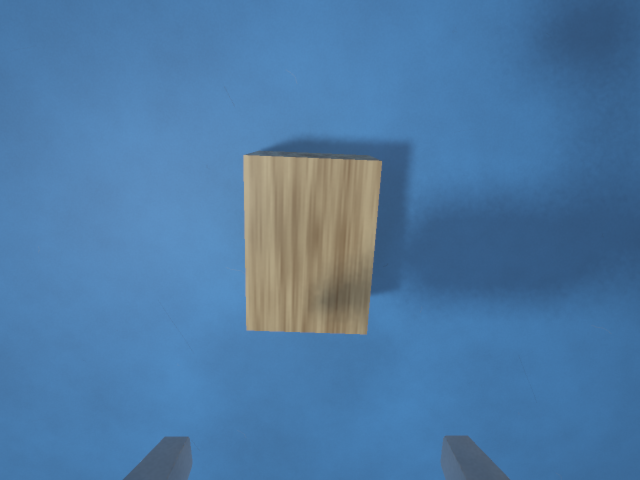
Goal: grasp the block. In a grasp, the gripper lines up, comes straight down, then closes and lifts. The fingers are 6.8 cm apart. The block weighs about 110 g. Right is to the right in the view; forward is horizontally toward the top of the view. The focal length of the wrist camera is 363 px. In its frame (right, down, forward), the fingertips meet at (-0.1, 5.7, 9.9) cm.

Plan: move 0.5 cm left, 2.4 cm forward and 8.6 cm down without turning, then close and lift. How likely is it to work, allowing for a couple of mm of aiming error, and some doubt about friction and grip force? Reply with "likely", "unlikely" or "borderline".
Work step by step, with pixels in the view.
Open fingertips: (236, 259) and (377, 259)
Their height above the table: 2.5 cm
Way in: clear.
The fingers overlap it by 1.5 cm from their tips.
Width at the pads: 5.6 cm
Once gripped, the pads press on it head-on.
Weight: about 110 g
Center of mass: (310, 238), 0.9 cm horizontally from the middle of where it's gripped
The pads can hold that.
Answer: likely
